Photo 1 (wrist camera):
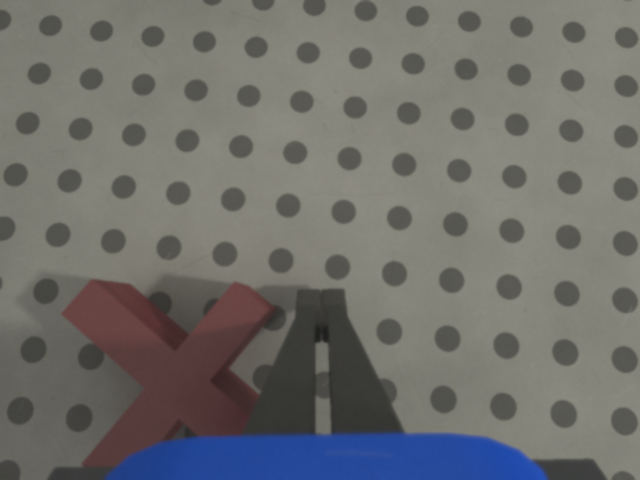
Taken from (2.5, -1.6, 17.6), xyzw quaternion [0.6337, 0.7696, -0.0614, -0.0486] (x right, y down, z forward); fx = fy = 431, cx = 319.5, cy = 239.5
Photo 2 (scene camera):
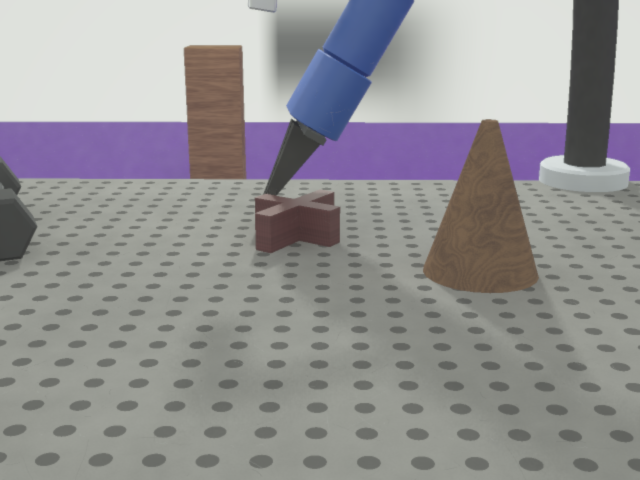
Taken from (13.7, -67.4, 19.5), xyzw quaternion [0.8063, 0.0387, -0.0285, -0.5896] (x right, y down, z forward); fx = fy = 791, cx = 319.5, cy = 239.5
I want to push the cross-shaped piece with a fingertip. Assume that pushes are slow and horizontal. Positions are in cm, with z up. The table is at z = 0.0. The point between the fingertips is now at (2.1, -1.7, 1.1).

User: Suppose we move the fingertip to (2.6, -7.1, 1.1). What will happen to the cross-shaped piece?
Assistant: It slides, and turns counterclockwise by about 45° (seen from above).
